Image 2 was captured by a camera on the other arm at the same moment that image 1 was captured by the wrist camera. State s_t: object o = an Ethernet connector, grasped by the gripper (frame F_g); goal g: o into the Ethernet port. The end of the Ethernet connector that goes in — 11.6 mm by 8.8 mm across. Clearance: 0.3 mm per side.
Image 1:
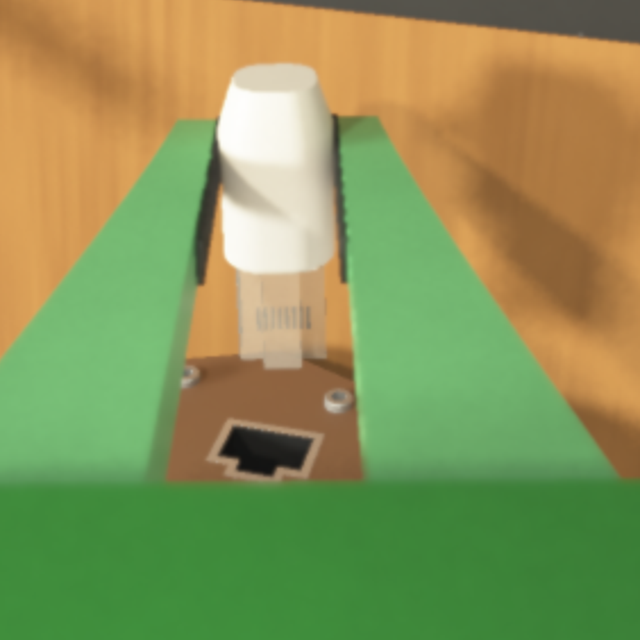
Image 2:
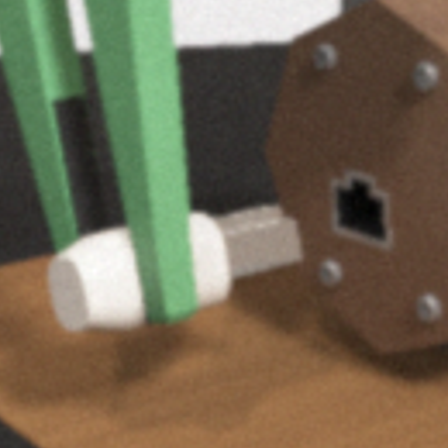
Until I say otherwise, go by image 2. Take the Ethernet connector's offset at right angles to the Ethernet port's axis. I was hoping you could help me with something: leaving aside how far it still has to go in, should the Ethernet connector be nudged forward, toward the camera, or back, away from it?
forward

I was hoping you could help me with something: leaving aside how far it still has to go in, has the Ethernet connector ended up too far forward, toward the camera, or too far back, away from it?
back

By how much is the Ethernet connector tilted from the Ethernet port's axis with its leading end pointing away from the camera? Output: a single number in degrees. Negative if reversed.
0

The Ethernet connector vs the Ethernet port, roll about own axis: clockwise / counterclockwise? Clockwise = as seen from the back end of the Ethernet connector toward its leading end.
counterclockwise

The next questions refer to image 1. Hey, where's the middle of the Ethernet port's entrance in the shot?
(266, 447)

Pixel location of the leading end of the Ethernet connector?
(283, 345)

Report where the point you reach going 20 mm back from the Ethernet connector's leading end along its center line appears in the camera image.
(279, 213)

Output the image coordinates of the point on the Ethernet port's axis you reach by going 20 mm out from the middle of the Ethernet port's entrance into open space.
(261, 321)

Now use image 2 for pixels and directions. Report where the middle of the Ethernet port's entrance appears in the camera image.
(360, 213)

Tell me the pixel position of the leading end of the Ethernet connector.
(278, 239)

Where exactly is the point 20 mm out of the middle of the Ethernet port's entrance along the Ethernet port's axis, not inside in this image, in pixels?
(265, 237)

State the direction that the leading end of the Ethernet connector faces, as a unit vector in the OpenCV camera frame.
[0.79, -0.13, 0.60]

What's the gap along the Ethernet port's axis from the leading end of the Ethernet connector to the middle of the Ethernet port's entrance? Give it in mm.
15 mm

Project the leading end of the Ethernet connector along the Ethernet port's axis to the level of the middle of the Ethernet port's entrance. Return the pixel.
(350, 221)

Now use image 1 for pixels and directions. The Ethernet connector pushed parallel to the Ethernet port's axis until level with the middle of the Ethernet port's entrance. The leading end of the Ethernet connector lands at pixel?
(286, 441)

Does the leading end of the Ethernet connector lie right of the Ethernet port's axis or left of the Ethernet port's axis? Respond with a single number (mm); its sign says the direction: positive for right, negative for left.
3

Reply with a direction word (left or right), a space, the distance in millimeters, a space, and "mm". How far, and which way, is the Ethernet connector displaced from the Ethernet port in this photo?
right 3 mm
